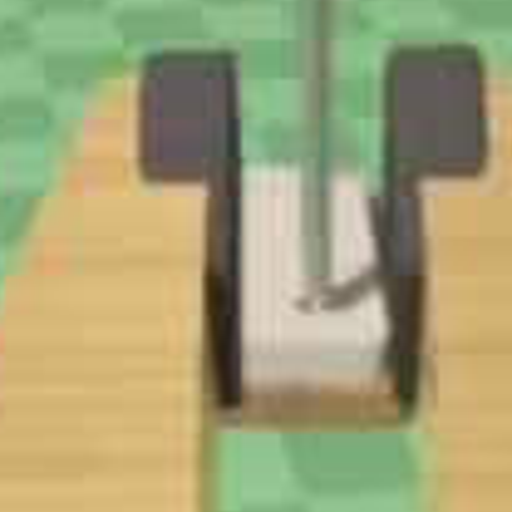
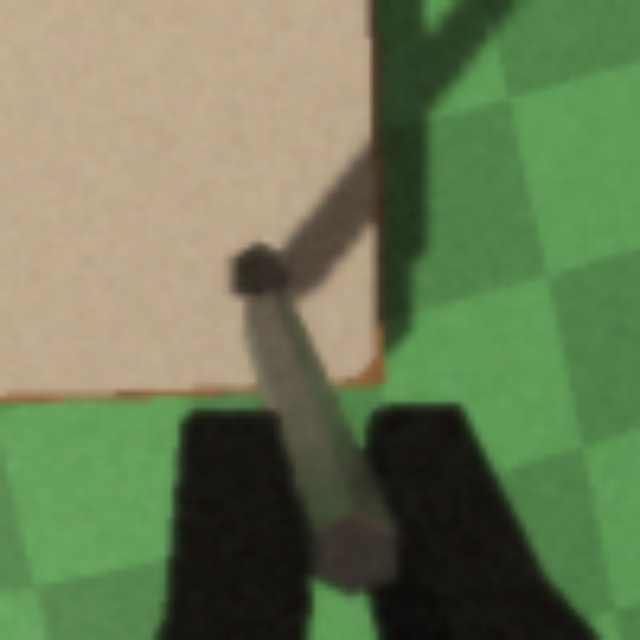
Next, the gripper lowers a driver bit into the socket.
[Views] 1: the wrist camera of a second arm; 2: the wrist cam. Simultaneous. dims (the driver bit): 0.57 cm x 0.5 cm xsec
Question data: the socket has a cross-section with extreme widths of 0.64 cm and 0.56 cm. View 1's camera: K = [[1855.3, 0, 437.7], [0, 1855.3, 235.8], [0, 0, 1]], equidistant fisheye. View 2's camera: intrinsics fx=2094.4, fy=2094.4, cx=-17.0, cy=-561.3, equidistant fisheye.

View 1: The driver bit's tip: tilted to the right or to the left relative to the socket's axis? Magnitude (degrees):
4 deg right
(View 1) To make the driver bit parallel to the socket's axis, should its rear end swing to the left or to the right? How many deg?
4 deg right
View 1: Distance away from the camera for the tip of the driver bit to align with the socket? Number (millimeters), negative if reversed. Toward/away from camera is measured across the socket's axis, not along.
3.7
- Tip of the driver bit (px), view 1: (317, 287)
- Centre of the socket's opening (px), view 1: (314, 302)
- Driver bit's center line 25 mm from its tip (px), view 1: (316, 151)
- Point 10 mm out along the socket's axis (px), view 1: (318, 250)
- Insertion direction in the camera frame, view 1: [-0.10, 0.85, 0.51]
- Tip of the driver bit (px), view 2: (268, 317)
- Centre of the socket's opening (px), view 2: (261, 273)
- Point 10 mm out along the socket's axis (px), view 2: (276, 288)
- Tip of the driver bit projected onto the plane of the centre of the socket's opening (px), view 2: (261, 309)
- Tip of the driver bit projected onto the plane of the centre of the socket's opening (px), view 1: (315, 314)
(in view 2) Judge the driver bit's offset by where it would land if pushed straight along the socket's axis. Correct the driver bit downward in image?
No
